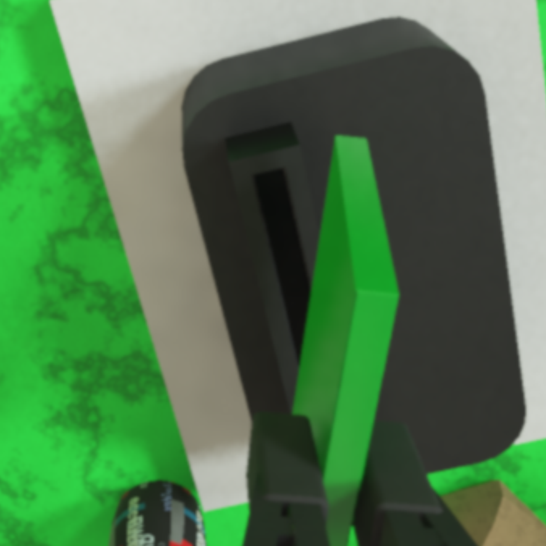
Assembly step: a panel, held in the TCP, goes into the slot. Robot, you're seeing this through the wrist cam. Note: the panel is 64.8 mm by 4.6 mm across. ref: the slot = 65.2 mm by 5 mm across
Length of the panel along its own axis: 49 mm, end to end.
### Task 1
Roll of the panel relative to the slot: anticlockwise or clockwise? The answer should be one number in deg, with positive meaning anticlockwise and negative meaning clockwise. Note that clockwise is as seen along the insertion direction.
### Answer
-18.8

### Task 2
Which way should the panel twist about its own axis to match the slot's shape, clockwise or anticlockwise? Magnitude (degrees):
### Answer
18.8° anticlockwise

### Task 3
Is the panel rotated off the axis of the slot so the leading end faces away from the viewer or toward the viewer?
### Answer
toward

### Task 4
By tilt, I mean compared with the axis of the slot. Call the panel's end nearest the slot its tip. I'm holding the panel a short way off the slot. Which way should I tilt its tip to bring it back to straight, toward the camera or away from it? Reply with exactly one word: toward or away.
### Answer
away

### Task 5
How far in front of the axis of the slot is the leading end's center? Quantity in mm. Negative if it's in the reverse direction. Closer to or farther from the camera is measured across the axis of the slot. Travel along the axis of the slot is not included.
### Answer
+9

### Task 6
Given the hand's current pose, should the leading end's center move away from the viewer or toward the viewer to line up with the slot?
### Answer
away

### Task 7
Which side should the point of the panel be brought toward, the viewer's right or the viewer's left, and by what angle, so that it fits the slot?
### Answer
The viewer's left, 6.2°

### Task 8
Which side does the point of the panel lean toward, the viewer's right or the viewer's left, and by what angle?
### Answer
The viewer's right, 6.2°

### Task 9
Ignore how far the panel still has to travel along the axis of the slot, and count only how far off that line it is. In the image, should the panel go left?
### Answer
Yes

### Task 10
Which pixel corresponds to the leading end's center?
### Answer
(320, 323)

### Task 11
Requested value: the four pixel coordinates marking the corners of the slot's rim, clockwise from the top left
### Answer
(253, 176), (283, 169), (354, 489), (329, 494)

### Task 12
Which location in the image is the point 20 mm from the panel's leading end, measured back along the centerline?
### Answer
(324, 392)

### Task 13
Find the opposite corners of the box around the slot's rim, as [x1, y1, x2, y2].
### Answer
[253, 169, 354, 494]

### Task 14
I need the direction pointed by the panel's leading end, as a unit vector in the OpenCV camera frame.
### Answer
[0.07, -0.47, 0.88]

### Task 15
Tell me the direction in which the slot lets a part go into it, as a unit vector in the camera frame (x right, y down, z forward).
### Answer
[-0.02, -0.41, 0.91]

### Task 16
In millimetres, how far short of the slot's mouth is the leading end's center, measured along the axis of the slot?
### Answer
10 mm

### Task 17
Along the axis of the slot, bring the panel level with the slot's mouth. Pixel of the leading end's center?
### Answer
(313, 298)

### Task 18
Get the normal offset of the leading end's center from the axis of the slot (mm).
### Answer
9
